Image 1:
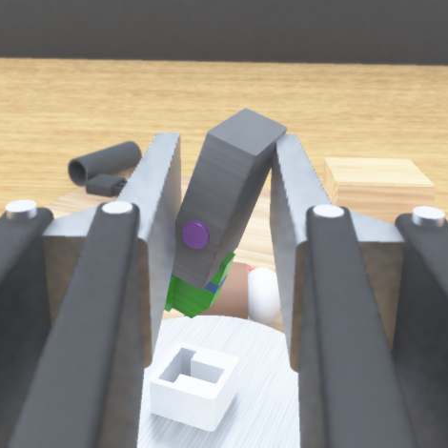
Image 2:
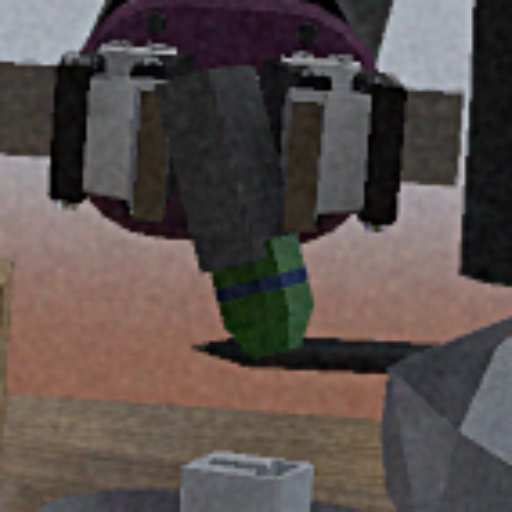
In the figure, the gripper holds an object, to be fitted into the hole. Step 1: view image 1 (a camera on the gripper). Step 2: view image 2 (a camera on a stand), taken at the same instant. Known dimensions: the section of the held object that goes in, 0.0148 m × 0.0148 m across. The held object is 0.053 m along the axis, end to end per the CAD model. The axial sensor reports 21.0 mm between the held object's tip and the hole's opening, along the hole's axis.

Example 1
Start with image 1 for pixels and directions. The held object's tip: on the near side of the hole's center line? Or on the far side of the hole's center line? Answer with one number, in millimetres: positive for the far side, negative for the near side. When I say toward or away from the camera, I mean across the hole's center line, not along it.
-2.8
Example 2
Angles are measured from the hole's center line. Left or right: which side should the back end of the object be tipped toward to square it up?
Left
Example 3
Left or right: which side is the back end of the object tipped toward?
Right
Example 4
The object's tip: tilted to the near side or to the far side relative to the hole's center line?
Far side
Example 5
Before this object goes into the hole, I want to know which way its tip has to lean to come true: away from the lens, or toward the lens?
Toward the lens
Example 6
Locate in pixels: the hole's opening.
x=195, y=368
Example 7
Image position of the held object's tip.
x=180, y=307
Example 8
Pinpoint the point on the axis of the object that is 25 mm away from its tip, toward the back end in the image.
x=210, y=231
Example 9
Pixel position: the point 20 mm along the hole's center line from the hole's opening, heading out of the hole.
x=195, y=305
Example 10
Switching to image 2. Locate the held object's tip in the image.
x=274, y=352
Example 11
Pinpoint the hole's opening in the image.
x=248, y=465
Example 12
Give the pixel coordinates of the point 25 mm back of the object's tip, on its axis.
x=241, y=222
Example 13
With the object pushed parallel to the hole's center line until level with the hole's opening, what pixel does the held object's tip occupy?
x=267, y=463
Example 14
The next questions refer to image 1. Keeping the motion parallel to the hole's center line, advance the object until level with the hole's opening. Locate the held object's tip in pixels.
x=181, y=375
